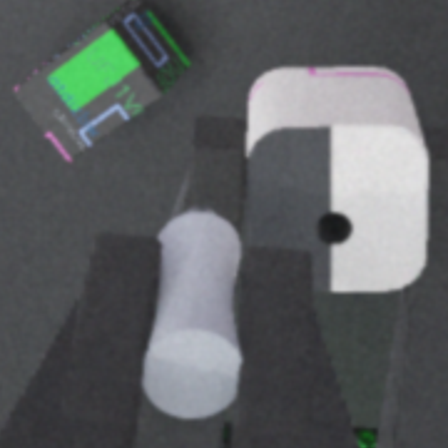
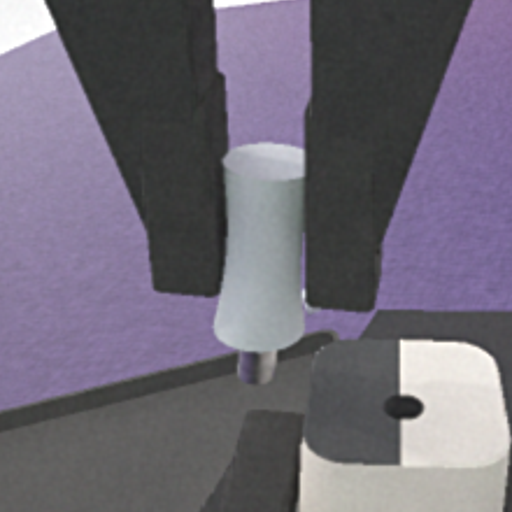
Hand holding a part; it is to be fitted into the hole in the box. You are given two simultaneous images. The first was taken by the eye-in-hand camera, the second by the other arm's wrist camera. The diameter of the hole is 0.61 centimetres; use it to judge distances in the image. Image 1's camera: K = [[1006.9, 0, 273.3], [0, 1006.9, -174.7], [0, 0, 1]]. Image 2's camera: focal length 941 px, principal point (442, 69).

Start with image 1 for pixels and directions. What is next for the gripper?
Tilt the part's tail end 2° left, pivoting on its tip. Move the part 22 mm right and 3 mm away from the camera. Then slide it straight in.
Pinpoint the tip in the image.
(199, 219)
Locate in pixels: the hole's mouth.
(334, 228)
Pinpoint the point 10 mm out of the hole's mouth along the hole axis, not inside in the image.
(338, 267)
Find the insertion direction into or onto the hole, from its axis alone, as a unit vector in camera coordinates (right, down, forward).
[-0.01, -0.20, 0.98]
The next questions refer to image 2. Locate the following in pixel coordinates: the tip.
(256, 374)
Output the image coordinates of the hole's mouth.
(403, 407)
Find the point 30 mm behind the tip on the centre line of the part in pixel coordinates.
(269, 185)
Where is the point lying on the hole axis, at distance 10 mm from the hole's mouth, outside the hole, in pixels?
(408, 346)
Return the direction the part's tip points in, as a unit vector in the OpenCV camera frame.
[-0.12, 0.95, 0.28]
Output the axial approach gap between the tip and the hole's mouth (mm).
2 mm
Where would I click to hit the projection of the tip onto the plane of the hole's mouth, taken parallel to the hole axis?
(255, 387)
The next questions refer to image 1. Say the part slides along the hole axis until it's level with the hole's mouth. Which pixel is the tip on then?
(200, 211)
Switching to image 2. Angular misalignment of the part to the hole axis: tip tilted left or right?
left
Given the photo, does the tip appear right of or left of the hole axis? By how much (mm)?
left, 22 mm
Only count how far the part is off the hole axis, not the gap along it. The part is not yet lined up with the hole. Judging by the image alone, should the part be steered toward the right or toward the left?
Toward the right
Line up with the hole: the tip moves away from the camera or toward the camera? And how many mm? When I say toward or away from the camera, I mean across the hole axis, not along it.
toward, 4 mm
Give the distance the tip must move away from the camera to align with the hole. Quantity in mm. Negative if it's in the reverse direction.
-4
